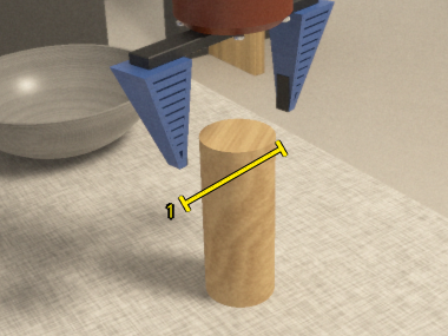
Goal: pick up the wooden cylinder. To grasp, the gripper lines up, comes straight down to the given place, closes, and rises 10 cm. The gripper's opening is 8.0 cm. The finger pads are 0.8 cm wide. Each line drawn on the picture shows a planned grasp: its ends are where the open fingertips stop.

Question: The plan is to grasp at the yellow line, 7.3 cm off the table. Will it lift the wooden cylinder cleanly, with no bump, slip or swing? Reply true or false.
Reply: true
